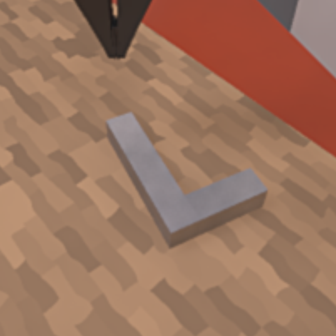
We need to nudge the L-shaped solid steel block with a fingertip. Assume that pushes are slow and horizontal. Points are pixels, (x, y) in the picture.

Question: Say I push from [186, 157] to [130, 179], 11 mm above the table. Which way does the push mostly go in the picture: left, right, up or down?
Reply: left

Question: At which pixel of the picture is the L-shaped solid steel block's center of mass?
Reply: [173, 183]

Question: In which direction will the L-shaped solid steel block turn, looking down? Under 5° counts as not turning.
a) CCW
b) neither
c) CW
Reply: a
